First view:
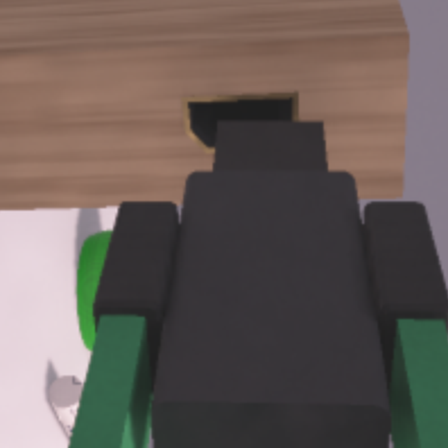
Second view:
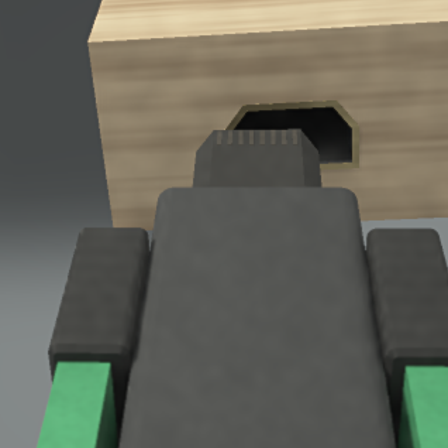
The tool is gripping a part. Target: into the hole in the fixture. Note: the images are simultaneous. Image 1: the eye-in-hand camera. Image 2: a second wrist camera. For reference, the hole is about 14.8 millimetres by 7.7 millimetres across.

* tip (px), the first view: (270, 143)
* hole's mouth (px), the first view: (241, 123)
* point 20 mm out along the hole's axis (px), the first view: (235, 202)
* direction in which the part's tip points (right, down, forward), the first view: [0.06, -0.53, 0.85]
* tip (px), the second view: (257, 155)
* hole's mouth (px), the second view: (290, 137)
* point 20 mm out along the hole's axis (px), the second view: (297, 224)
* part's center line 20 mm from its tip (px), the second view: (256, 252)
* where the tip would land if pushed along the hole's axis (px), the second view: (256, 136)
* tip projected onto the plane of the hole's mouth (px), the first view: (270, 125)

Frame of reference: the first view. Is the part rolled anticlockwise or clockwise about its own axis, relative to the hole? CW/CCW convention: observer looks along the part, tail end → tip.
clockwise

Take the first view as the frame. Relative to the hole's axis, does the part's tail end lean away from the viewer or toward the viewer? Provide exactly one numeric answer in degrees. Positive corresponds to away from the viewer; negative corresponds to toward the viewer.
-1

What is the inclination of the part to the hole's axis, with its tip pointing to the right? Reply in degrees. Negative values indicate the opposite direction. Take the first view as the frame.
0

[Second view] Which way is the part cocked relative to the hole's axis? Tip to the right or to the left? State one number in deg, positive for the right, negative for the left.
1
